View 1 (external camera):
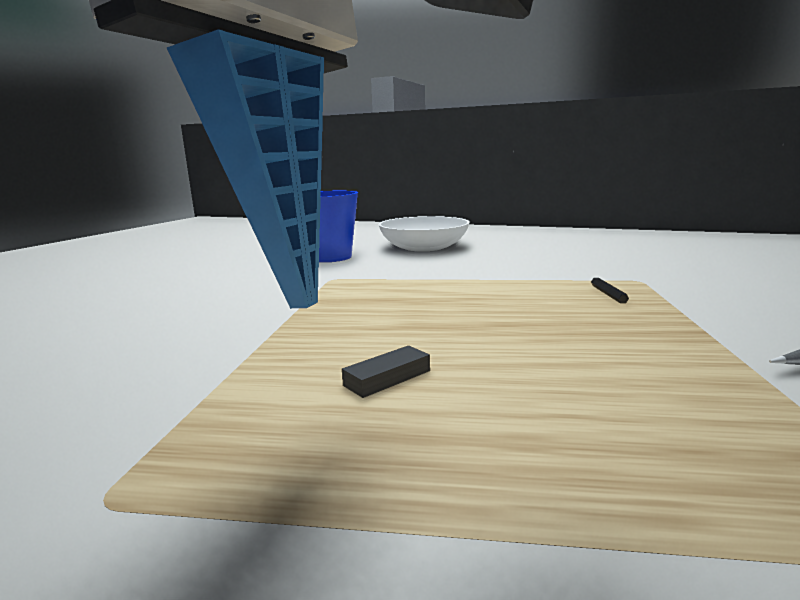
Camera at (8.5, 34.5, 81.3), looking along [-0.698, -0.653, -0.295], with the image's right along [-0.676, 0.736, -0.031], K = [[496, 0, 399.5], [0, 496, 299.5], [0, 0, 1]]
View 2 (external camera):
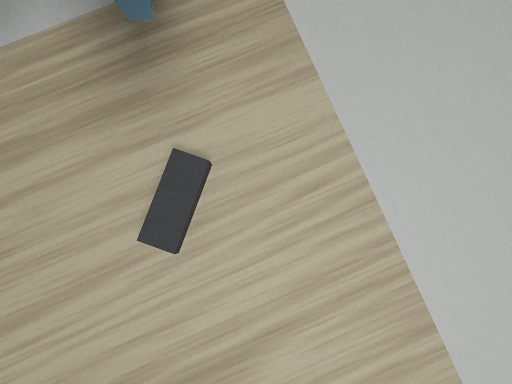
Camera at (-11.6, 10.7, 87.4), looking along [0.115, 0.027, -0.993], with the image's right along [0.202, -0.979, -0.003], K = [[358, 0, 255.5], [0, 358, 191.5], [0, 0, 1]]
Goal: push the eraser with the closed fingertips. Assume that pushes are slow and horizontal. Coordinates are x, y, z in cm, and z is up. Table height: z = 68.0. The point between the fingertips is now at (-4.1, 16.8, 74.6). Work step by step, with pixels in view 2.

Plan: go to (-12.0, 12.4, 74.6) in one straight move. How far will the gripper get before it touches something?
Path of the gripper's tip: (140, 8) to (208, 236)
Height above the table: 6.6 cm to 6.6 cm
Nothing is in the way.
Answer: All the way
